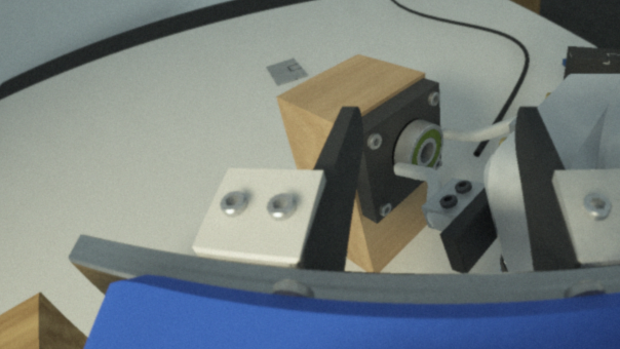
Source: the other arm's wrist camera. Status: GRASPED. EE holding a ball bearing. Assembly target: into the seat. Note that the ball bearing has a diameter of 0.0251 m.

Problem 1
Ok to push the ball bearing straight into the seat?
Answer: Yes. It's lined up and straight, so slide it straight in.
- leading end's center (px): (413, 146)
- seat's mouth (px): (410, 145)
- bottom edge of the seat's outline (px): (399, 172)
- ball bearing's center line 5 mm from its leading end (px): (422, 150)
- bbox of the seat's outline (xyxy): [391, 118, 428, 172]
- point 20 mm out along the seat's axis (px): (448, 161)
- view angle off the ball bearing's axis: 58°
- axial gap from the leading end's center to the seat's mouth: 1.3 mm
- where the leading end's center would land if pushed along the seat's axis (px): (410, 145)
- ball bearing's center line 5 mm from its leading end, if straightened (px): (422, 150)
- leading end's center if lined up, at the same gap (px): (413, 146)
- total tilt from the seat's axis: 0°
